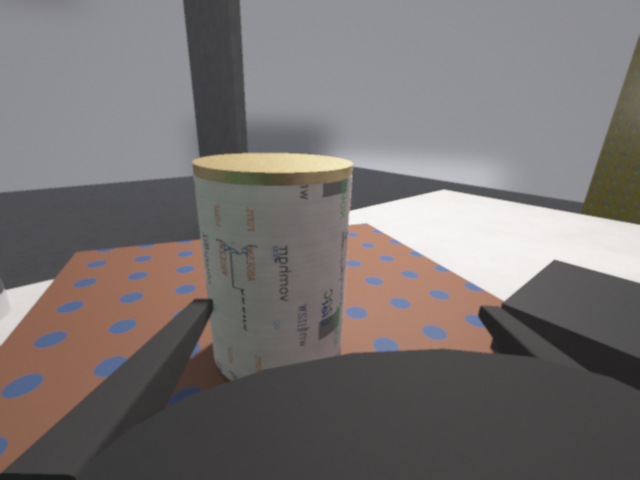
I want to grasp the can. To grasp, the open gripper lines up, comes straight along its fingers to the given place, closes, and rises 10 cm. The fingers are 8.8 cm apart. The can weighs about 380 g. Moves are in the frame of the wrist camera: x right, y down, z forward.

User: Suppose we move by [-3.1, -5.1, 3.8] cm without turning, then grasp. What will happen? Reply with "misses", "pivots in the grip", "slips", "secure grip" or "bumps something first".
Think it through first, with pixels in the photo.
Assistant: Open fingertips: [173, 174] and [367, 179]
Their height above the table: 10.4 cm
Way in: clear.
The fingers overlap it by 2.6 cm from their tips.
Width at the pads: 7.0 cm
Once gripped, the pads press on it about 20° from head-on.
Weight: about 380 g
Center of mass: [277, 265]
The pads can hold that.
Answer: secure grip

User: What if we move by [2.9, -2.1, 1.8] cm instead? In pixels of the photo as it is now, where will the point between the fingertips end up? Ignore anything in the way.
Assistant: [417, 244]

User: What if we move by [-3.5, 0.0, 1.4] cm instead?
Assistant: [248, 299]

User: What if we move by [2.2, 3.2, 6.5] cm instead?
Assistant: [376, 341]

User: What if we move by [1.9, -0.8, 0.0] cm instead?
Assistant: [403, 283]
